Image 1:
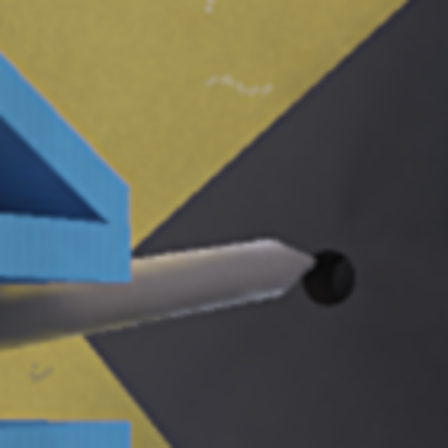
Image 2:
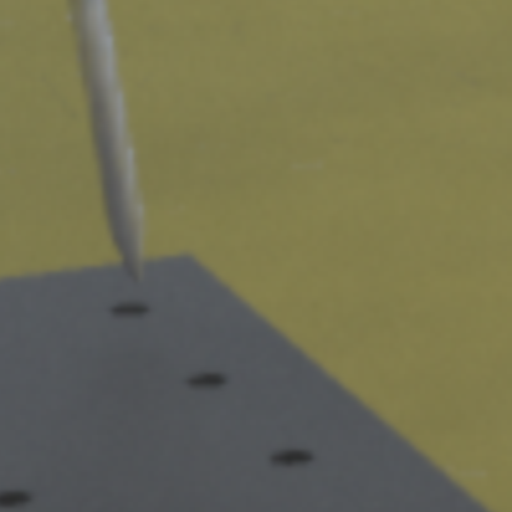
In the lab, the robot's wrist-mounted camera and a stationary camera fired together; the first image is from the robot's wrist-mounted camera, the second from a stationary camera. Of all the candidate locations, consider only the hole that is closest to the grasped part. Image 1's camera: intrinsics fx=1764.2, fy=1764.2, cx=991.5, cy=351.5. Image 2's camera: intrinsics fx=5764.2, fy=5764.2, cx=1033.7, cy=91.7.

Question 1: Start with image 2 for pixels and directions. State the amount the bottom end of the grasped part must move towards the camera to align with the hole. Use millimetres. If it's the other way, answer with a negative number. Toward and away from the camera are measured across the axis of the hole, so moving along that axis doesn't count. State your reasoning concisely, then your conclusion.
Image 2: leading end at (136, 282), hole at (129, 309)
Image 1: leading end at (311, 261), hole at (328, 278)
Let g be the gap along the axis, d the offset away from image 2's camera, and s the offset to the right in image 2
s ≈ 0.7 mm
In image 2 it looks 2.4 mm out along the axis: 0.96 g + 0.28 d = 2.4
In image 1 it looks 1.1 mm out along the axis: 0.45 g + 0.77 d + 0.44 s = 1.1
Solving: g = 2.7 mm, d = -0.5 mm
Final answer: -0.5
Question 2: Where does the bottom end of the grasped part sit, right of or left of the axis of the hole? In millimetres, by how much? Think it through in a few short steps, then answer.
Leading end at (136, 282), hole at (129, 309)
Gap along the axis ≈ 2.6 mm
Pushed straight in, it lands at (138, 311)
Its miss has a component of 8.6 px right
Scale that way ≈ 11.68 px/mm
Offset = 8.6 / 11.68 = 0.7 mm
Final answer: 0.7 mm right
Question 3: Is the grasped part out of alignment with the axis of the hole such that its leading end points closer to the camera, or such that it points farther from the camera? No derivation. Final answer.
closer
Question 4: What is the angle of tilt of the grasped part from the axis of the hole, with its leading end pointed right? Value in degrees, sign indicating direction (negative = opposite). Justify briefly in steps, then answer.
Leading end at (136, 282)
20 mm back along its center line: (96, 58)
If it were straight, that would be at (125, 58)
The difference has a component of 28.8 px left
At about 11.81 px/mm, that's 28.8 / 11.81 = 2.4 mm
Its rear end leans asin(2.4 / 20) = 7° that way, so its leading end points right
Final answer: +7
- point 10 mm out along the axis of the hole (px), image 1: (242, 270)
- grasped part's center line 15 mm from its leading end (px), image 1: (168, 285)
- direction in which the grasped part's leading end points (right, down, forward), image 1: [0.11, -0.14, 0.98]
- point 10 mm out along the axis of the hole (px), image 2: (124, 198)
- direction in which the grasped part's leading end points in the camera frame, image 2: [0.14, 0.97, 0.21]
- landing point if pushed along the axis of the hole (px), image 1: (332, 263)
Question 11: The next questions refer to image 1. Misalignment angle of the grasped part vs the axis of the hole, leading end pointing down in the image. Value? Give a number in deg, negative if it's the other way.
-8
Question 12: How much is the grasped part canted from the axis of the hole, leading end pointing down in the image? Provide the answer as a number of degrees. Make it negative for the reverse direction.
-8
